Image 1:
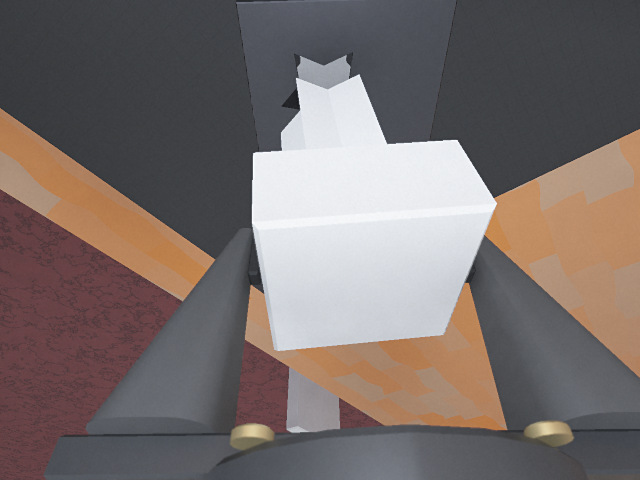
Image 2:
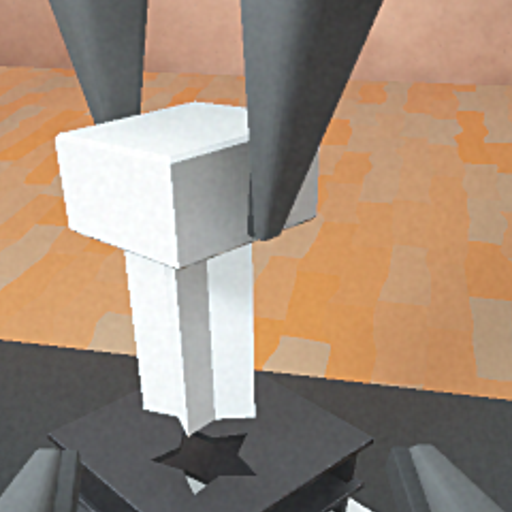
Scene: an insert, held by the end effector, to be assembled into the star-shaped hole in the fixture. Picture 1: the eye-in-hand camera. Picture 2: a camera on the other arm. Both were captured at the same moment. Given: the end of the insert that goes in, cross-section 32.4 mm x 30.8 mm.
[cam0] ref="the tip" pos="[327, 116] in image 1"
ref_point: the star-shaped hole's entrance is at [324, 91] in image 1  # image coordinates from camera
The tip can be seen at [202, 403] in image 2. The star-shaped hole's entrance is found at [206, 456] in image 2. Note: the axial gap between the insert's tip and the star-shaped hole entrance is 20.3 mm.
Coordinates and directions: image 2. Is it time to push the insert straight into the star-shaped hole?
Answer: No. Swing the insert's tail end 4 degrees to the right and 4 degrees nearer to the camera, pivoting on its tip. Shift the insert 1 mm to the right. Then slide it straight in.
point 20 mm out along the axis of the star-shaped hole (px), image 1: [325, 118]
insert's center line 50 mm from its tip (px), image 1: [350, 215]
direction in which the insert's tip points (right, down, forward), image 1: [-0.10, -0.71, 0.69]
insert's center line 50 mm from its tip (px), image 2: [191, 231]
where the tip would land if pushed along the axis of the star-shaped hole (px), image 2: [202, 456]
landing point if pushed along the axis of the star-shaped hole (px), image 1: [326, 88]
